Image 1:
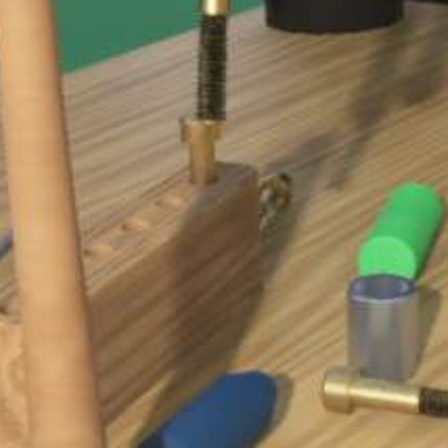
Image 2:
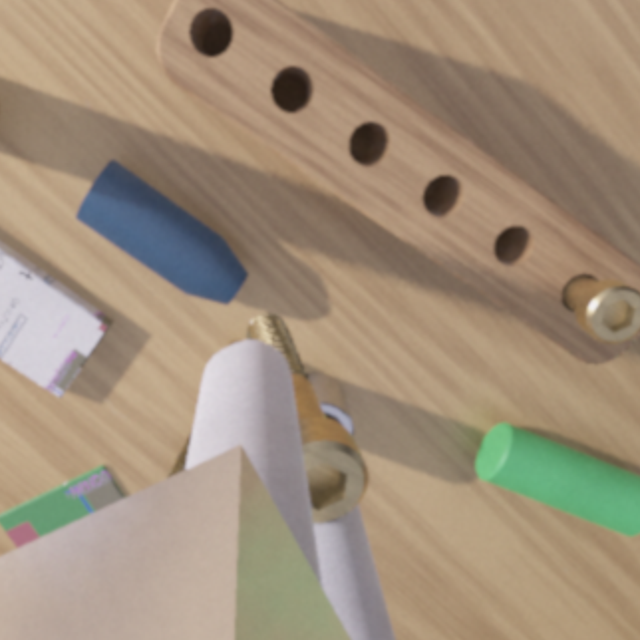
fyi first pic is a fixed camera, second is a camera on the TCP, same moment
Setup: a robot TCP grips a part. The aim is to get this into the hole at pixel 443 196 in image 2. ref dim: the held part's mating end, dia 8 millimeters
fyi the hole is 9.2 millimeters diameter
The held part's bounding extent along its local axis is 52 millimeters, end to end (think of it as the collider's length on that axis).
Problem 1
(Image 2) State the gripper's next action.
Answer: Tilt the part's tail end 8° to the left and 5° toward the top of the picture, pivoting on its tip. Move the part 3.85 cm to the right and 2.00 cm toward the top of the picture. Then push it straight in.

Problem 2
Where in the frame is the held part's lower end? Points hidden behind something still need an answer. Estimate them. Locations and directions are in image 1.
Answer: (210, 120)

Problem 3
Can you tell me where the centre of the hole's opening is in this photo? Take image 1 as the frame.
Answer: (137, 225)

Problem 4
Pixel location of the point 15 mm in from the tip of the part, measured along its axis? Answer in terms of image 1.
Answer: (212, 60)

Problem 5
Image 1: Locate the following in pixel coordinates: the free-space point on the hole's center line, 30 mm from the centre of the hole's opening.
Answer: (129, 123)

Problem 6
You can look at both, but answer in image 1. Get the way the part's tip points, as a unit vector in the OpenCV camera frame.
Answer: [-0.02, 0.97, 0.25]

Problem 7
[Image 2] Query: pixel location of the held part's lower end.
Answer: (267, 332)

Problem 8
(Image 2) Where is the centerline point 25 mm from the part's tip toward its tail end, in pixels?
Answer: (287, 392)

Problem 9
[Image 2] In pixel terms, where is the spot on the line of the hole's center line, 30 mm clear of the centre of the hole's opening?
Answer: (476, 214)

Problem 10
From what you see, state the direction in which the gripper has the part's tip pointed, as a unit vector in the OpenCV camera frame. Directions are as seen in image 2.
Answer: [-0.11, -0.48, 0.87]

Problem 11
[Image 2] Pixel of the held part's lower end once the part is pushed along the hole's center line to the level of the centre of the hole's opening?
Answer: (269, 284)

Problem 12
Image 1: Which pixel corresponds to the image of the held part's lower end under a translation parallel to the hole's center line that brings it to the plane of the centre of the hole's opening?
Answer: (219, 271)

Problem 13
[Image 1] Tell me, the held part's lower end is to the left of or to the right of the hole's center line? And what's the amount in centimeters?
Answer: 2.14 cm right
